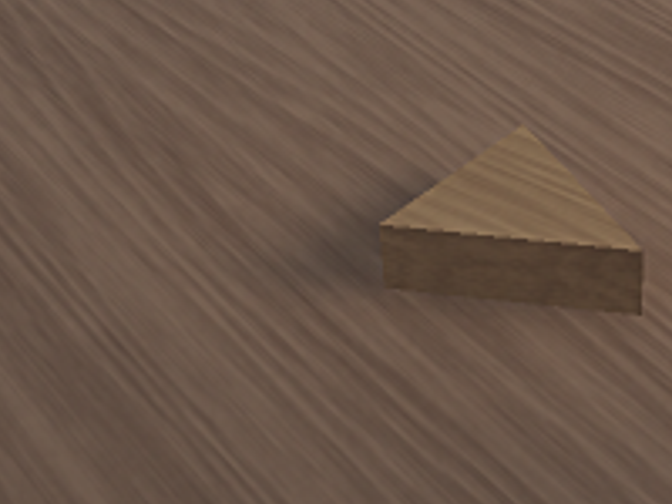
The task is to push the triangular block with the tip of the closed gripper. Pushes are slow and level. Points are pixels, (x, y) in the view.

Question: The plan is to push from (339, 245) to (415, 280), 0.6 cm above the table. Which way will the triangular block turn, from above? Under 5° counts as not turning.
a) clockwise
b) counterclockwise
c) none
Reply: b
